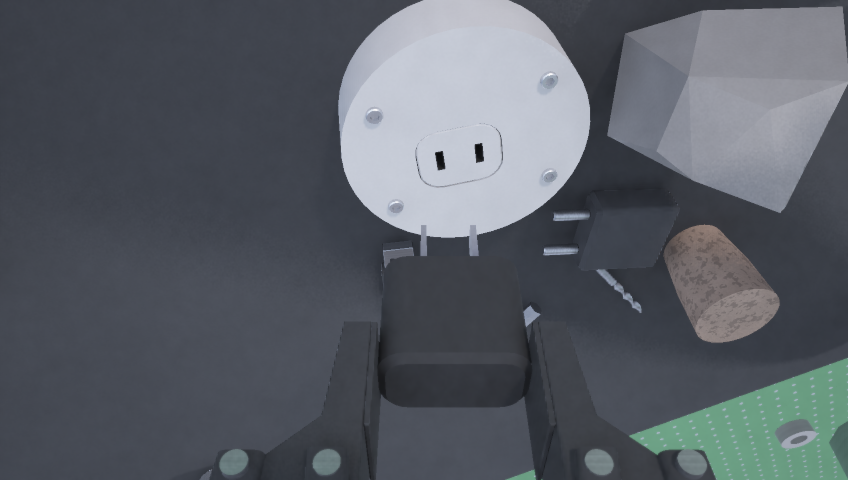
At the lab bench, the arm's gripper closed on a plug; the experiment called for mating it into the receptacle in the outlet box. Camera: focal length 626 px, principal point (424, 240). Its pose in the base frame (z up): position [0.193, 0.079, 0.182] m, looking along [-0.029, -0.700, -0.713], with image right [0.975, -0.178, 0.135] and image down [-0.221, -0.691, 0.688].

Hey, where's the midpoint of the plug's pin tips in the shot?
(447, 233)
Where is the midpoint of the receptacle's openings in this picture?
(459, 156)
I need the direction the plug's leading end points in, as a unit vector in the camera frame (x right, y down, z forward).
[0.00, -0.67, 0.75]
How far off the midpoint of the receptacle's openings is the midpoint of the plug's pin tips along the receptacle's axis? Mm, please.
42 mm
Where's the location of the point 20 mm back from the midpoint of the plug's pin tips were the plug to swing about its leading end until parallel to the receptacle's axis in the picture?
(461, 290)
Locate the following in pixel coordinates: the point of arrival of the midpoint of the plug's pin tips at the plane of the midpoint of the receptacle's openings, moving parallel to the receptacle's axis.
(425, 140)
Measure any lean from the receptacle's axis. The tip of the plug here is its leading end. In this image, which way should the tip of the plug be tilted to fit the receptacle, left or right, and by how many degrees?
Left, 7 degrees
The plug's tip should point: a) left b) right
a
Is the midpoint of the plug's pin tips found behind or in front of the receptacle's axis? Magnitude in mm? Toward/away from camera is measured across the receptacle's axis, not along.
10 mm in front
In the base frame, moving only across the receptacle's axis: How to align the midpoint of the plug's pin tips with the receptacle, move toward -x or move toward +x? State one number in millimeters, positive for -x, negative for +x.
-9
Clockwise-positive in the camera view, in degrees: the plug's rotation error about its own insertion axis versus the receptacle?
8°
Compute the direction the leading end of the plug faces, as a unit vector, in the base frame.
[0.13, -0.06, -0.99]
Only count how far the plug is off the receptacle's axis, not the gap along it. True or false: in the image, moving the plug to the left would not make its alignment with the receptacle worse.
False
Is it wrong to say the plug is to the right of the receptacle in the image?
Yes
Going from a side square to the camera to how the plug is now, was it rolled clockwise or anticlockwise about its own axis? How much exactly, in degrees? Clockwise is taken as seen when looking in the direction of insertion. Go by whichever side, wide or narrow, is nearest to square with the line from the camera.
3° clockwise
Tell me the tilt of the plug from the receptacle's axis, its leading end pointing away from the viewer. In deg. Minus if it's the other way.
4
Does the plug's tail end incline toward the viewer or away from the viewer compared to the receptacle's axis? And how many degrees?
4° toward
